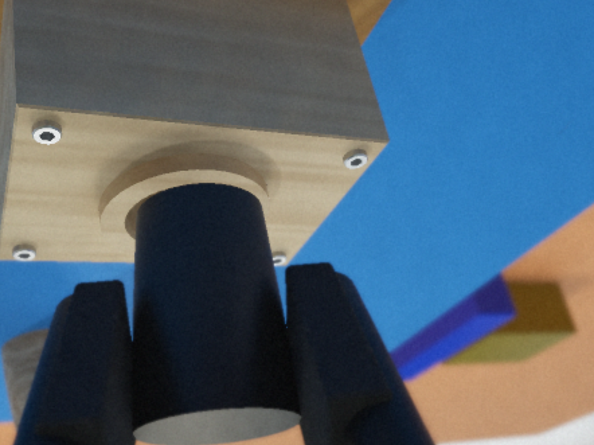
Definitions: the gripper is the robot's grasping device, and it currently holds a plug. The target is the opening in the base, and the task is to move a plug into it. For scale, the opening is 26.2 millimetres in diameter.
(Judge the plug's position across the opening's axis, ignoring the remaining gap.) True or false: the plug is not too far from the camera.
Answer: True
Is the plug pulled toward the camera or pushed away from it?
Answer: pulled
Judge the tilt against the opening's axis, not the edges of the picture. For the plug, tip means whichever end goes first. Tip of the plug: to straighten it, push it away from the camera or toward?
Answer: Away
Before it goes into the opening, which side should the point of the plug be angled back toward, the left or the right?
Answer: It should be angled back toward the left.
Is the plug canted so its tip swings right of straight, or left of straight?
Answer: Right
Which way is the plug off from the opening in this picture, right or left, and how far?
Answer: Right, 2.7 mm
